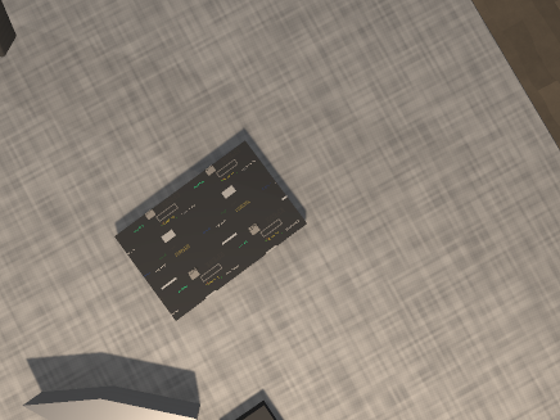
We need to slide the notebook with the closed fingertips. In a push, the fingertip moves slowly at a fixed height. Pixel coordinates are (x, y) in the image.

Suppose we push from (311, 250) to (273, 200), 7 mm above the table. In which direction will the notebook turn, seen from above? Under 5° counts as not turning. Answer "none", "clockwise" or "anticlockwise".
anticlockwise
